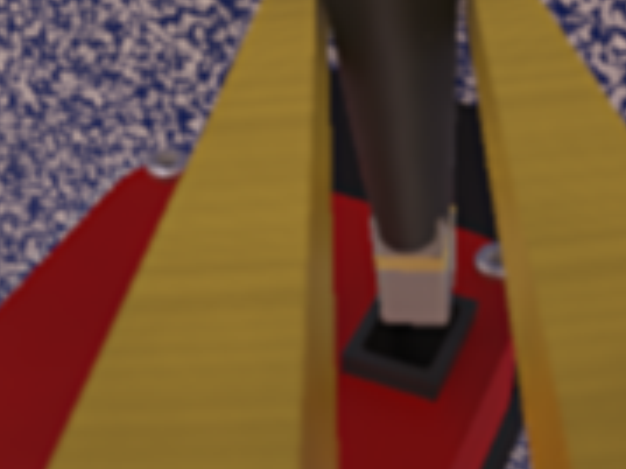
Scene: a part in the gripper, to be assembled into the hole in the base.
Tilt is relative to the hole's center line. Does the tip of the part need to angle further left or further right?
Further left
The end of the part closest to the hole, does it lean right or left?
It leans right.
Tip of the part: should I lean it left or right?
Left.
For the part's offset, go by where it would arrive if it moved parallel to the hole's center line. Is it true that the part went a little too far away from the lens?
No
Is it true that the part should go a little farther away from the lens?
Yes
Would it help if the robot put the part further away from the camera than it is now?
Yes
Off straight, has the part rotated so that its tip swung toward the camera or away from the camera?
Away from the camera
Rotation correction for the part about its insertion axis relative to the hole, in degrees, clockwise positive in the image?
+15
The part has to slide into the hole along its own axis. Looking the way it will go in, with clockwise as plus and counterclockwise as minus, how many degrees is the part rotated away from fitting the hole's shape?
-15°
